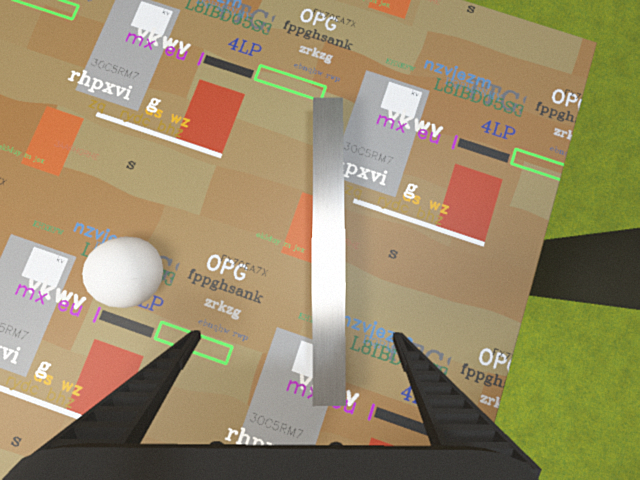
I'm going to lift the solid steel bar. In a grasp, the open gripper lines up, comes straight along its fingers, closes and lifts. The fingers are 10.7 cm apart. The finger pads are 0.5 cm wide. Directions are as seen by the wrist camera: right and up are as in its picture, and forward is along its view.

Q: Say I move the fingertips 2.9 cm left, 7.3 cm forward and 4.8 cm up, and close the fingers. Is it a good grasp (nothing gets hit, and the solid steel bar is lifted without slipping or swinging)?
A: No

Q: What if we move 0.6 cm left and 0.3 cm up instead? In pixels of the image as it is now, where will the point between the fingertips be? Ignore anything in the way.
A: (285, 330)

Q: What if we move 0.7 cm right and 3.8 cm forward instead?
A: (311, 317)
